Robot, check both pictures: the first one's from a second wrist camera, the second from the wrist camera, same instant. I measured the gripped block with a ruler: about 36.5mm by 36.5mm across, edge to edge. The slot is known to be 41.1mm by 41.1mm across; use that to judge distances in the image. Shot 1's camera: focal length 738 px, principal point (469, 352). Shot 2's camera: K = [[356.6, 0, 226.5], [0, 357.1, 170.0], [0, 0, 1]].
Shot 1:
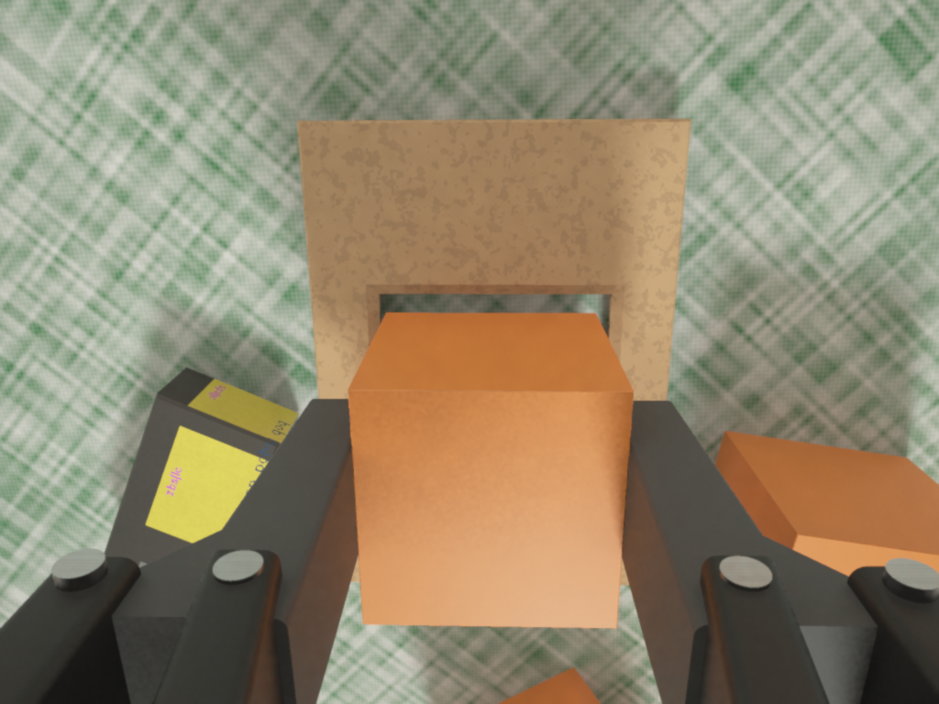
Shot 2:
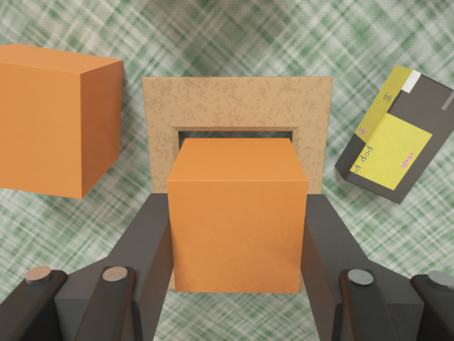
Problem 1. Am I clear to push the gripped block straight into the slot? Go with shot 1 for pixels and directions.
Yes. It's lined up and straight, so guide it straight in.
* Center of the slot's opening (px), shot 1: (494, 404)
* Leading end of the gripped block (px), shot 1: (490, 409)
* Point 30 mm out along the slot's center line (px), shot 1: (494, 484)
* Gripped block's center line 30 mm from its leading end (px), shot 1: (489, 491)
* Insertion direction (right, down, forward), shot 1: [0.03, -0.32, 0.95]
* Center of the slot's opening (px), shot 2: (235, 184)
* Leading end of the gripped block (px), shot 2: (236, 185)
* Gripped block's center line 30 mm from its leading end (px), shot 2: (236, 228)
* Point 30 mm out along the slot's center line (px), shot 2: (234, 227)
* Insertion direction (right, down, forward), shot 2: [0.03, -0.38, 0.92]
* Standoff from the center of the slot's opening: 1.3 mm
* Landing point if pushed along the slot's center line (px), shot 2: (236, 183)
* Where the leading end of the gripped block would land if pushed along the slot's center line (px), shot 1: (490, 406)
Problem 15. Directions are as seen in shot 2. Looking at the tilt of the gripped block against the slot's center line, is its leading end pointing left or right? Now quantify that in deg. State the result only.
0°
